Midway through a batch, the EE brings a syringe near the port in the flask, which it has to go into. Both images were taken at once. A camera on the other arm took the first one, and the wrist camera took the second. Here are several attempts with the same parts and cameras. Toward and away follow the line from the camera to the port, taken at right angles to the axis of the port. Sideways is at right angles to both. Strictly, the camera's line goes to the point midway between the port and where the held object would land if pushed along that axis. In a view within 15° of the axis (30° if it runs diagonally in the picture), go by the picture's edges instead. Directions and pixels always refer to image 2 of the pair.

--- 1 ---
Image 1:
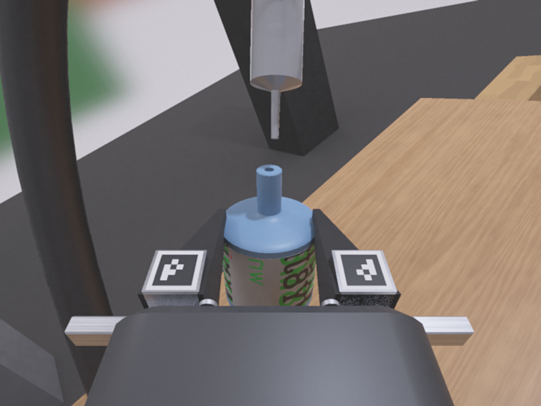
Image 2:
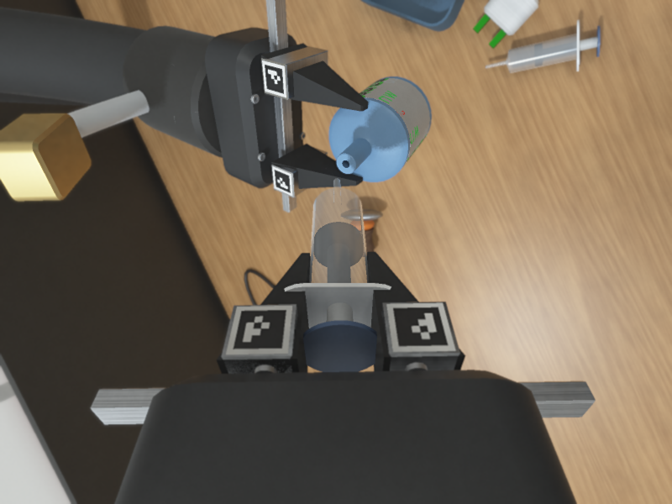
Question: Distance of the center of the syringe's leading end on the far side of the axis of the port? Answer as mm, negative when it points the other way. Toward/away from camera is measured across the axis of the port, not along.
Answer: 1
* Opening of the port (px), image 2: [345, 164]
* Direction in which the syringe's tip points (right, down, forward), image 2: [-0.01, -0.67, 0.75]

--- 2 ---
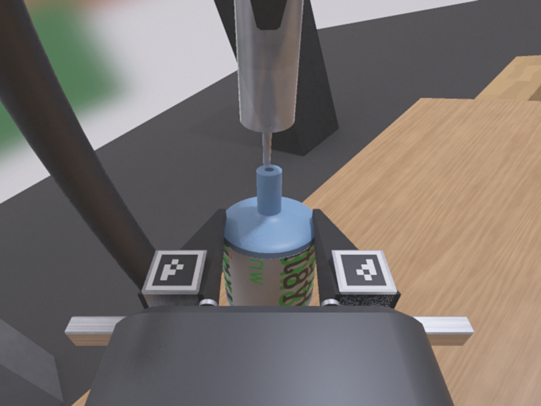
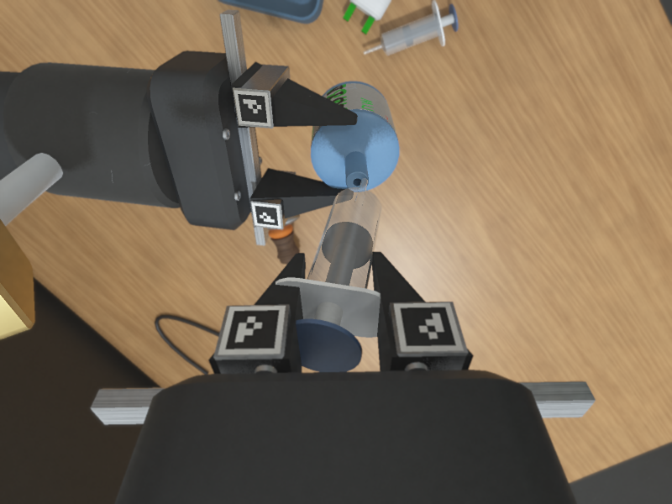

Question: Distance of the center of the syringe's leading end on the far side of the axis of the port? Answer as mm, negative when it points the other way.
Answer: -1
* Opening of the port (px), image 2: [357, 182]
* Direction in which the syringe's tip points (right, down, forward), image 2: [0.20, -0.66, 0.72]

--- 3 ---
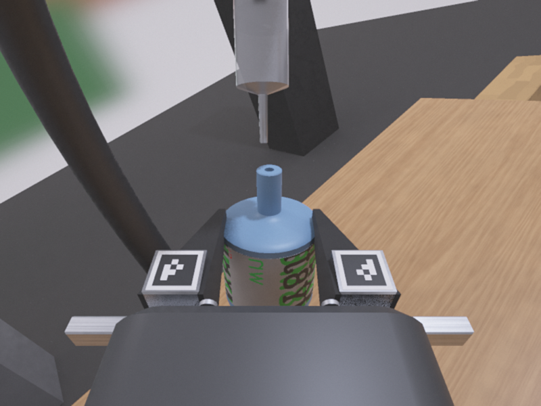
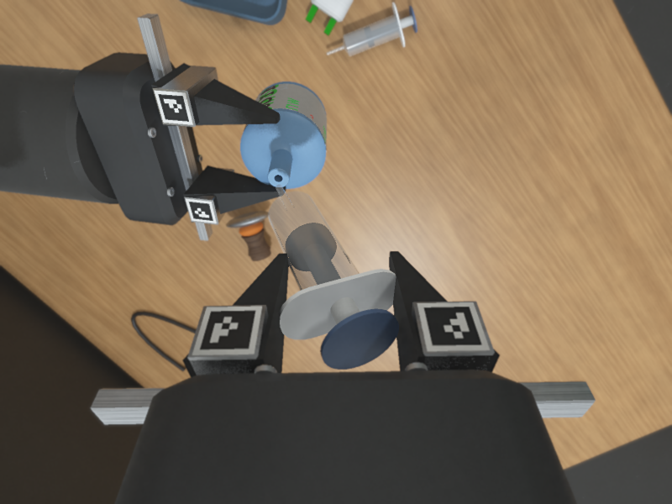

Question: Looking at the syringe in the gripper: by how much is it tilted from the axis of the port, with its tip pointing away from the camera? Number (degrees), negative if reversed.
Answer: 6.4

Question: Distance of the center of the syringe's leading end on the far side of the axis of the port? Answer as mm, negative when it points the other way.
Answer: -3
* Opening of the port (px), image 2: [278, 178]
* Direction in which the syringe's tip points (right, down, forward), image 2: [-0.36, -0.61, 0.71]
